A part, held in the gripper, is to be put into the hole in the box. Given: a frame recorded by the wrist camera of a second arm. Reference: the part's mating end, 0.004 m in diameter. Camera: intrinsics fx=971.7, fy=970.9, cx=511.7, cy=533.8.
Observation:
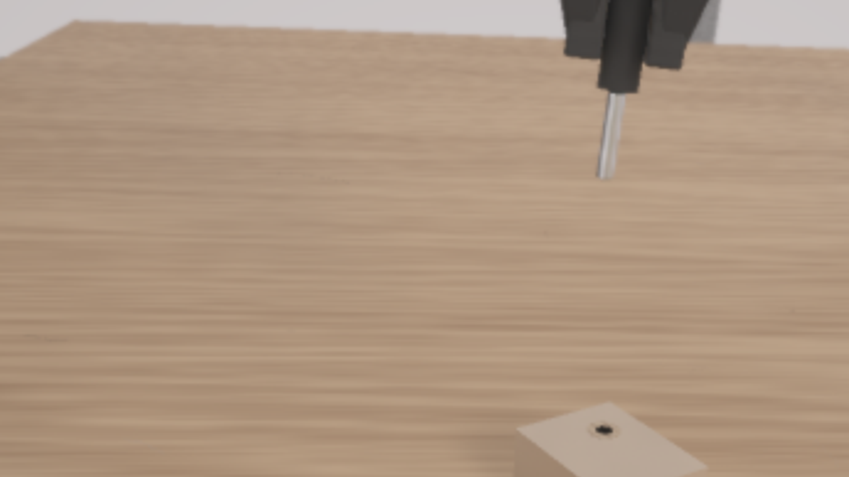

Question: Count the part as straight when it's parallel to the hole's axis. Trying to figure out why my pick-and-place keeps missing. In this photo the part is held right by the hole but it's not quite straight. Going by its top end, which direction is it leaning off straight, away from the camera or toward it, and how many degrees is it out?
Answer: Away from the camera, 7°
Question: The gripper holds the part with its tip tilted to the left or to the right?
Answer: The tip is tilted to the left.
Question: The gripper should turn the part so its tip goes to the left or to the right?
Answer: So the tip goes to the right.
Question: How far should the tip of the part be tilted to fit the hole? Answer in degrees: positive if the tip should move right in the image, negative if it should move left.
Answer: +3°
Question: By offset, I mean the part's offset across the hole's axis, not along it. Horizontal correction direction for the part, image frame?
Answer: right
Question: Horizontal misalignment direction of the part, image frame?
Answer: left
